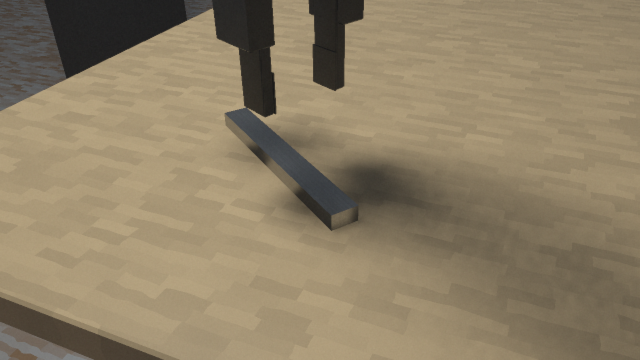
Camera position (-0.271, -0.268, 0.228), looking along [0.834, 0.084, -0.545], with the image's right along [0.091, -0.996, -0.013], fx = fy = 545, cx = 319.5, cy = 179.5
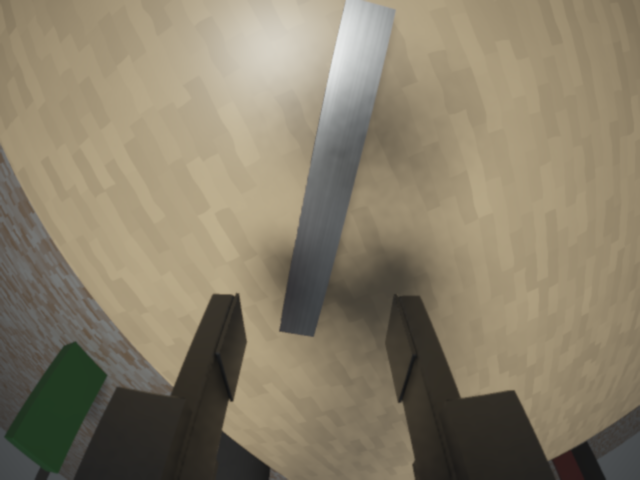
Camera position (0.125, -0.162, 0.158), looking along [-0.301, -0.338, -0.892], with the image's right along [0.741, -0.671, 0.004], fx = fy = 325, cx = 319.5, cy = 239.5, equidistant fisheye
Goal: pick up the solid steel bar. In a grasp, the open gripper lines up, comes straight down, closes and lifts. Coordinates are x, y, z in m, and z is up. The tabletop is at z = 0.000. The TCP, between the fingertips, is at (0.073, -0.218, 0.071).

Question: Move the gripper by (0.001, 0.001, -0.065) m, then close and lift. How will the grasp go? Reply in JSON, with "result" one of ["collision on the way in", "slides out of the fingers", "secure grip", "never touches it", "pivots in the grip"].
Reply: {"result": "secure grip"}

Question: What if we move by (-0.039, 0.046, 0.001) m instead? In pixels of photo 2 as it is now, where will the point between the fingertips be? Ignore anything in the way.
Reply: (153, 299)

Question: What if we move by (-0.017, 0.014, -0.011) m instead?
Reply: (258, 304)

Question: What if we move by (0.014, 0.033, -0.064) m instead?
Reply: (291, 175)
